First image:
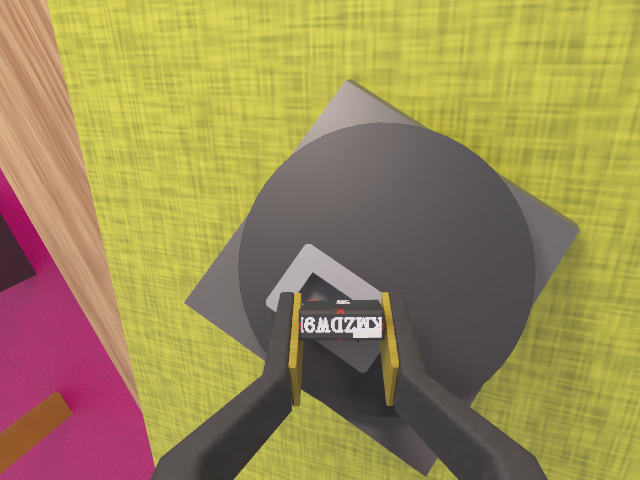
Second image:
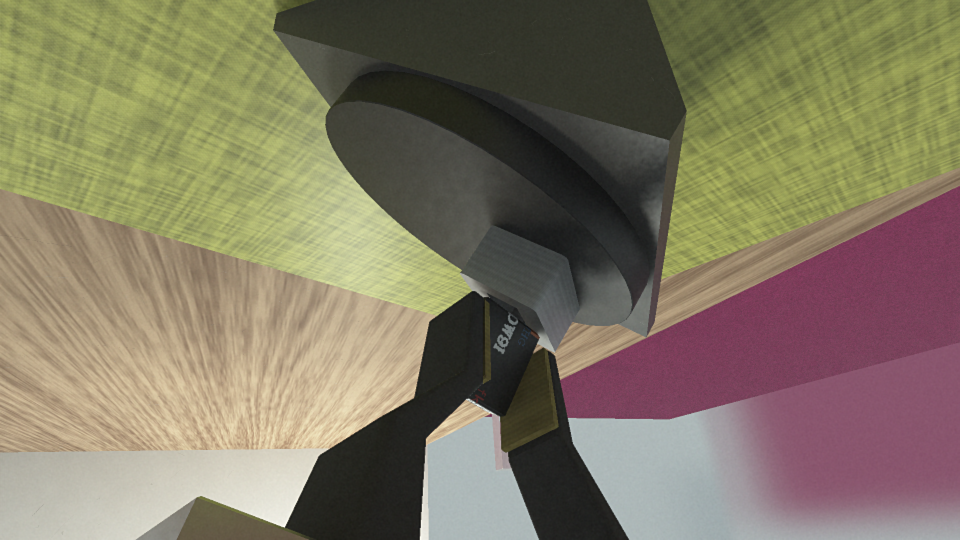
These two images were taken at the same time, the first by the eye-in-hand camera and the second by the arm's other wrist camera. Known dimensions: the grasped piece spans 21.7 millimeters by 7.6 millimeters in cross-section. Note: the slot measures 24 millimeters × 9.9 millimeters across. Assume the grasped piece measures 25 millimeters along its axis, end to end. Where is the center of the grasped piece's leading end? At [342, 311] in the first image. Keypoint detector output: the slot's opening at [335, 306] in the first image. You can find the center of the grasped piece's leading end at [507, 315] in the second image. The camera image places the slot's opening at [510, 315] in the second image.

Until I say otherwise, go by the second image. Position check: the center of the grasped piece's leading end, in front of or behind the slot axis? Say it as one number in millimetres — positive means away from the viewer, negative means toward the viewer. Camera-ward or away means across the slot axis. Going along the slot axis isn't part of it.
-2.5
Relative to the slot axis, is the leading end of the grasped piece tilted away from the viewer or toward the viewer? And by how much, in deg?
5° away
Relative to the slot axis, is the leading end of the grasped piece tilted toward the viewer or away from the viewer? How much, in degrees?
5° away
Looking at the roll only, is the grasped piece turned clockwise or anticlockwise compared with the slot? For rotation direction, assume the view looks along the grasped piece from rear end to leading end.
anticlockwise
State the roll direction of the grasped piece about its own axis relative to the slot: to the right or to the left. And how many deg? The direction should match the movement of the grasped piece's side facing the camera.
35° left
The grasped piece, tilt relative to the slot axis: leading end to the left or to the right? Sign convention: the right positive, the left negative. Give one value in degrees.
-6
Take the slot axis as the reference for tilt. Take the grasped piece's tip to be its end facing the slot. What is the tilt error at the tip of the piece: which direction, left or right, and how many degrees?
Left, 6°
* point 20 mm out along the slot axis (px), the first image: [335, 306]
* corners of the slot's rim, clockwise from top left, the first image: [312, 271], [376, 315], [358, 342], [294, 297]
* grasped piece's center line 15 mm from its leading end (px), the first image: [341, 319]
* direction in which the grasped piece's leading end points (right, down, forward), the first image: [0.05, 0.01, 1.00]
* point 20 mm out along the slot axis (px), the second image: [473, 376]
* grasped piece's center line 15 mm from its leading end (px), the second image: [484, 363]
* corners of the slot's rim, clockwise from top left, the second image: [486, 292], [516, 308], [532, 336], [505, 322]
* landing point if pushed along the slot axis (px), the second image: [508, 312]
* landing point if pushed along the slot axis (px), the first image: [342, 311]
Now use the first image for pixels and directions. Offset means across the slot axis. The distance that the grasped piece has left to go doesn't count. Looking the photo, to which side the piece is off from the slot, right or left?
Right
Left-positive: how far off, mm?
-2.2 mm
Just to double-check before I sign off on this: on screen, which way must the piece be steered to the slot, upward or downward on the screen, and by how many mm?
Upward, 1.5 mm
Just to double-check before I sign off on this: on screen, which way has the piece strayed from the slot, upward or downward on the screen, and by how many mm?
Downward, 1.5 mm
